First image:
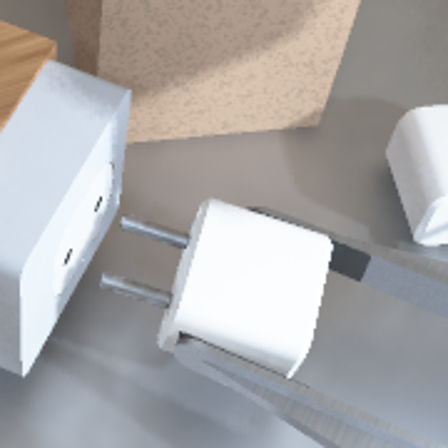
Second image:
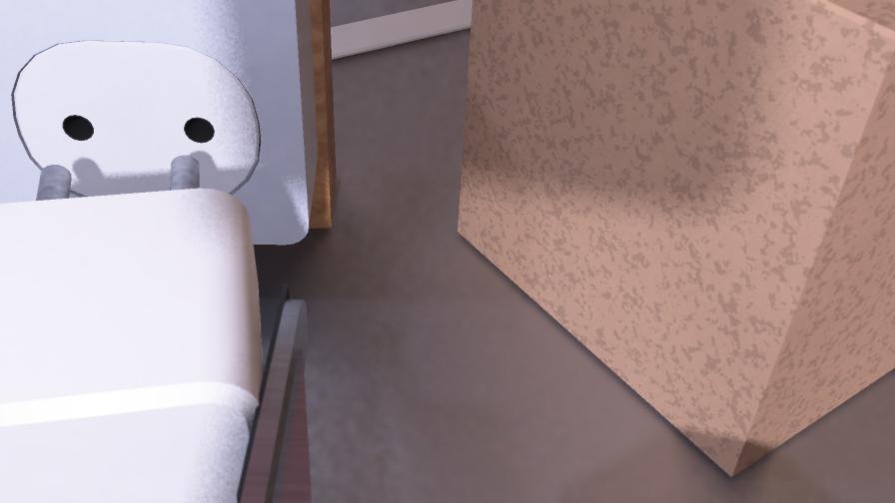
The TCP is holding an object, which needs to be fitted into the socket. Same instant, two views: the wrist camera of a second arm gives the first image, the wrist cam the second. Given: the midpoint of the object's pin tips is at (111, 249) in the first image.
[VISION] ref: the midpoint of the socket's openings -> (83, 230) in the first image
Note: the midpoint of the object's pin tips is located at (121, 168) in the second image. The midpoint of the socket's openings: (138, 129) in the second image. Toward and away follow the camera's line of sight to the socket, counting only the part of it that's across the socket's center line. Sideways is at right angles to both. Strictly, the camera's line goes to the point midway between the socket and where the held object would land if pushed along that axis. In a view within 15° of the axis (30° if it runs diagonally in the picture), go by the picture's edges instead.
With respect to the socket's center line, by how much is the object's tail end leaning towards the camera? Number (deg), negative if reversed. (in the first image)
-10
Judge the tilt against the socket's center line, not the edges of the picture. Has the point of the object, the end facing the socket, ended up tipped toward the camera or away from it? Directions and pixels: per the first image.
Toward the camera
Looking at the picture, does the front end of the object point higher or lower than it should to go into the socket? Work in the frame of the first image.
lower
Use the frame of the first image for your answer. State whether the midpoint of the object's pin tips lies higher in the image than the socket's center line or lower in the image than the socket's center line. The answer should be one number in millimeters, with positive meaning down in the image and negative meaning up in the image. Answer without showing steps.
1.8
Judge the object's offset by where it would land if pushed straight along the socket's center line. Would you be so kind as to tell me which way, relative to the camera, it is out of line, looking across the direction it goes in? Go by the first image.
Away from the camera
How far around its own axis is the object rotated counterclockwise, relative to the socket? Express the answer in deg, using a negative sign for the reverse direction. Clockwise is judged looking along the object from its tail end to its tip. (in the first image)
0
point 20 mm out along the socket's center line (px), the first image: (153, 258)
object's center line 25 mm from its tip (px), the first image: (203, 279)
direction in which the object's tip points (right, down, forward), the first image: [-0.95, -0.31, 0.02]
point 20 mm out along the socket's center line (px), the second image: (108, 203)
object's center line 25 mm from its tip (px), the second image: (111, 288)
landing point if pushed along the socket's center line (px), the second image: (134, 138)
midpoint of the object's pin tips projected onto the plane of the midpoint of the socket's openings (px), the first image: (81, 236)
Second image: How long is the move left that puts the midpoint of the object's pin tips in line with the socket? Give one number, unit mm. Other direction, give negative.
-0.2
